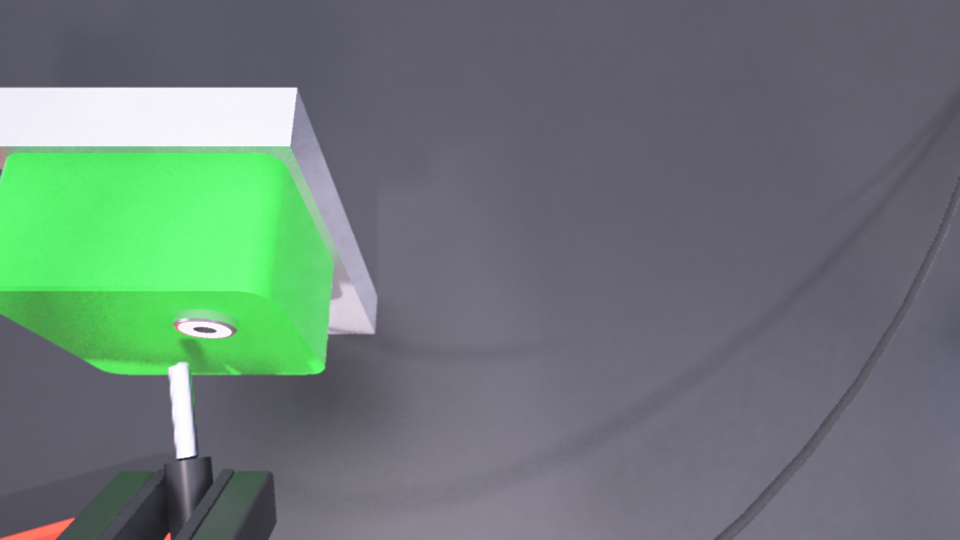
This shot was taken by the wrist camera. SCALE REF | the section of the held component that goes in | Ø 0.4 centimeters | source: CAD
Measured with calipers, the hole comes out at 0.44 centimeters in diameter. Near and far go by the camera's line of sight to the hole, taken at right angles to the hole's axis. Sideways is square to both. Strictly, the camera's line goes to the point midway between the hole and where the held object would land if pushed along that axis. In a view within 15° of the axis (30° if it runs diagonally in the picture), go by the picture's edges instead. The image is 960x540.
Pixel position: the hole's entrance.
[205, 329]
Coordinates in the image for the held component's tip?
[178, 363]
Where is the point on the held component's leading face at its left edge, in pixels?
[171, 364]
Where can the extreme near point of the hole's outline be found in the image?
[205, 326]
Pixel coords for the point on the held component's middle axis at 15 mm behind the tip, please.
[186, 443]
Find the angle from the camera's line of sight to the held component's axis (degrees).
82
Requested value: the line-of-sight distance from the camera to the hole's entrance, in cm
15.5 cm
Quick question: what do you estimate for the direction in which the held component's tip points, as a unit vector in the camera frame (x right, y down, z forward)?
[-0.17, -0.96, 0.21]
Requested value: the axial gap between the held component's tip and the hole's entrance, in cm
0.7
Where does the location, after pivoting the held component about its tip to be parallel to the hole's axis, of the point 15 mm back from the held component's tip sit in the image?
[165, 443]
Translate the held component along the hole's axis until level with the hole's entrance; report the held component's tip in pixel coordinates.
[184, 329]
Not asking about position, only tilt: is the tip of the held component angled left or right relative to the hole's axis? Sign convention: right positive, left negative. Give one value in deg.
-13
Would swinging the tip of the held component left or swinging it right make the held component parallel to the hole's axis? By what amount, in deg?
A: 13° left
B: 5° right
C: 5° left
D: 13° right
D
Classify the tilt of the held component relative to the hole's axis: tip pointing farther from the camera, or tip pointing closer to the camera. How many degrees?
6° closer
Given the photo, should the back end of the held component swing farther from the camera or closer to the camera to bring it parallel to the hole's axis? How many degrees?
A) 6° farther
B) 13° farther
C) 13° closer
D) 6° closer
D
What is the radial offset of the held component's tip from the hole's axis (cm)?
0.4
